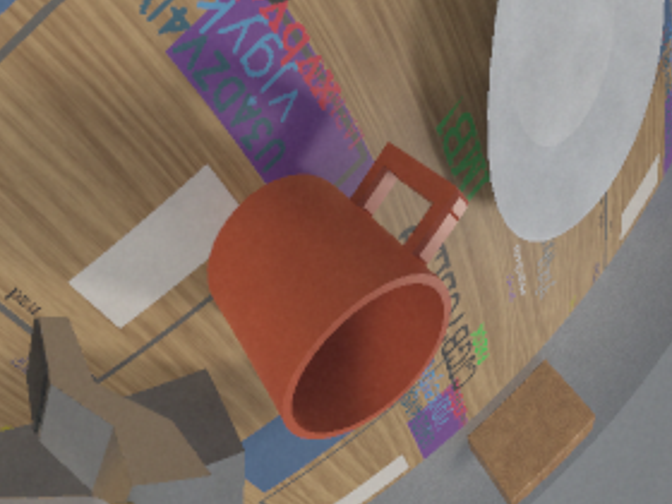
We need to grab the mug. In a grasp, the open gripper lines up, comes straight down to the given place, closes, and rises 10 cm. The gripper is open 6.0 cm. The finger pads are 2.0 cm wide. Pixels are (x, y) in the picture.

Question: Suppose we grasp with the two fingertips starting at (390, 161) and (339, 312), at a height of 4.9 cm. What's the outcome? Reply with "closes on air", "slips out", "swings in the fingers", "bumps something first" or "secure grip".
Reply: secure grip
